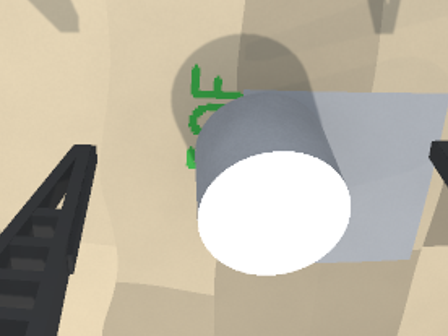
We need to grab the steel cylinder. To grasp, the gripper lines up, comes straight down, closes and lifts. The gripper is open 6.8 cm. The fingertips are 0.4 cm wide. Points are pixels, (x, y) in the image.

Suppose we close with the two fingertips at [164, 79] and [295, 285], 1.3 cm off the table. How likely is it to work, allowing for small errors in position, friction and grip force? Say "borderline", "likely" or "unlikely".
borderline
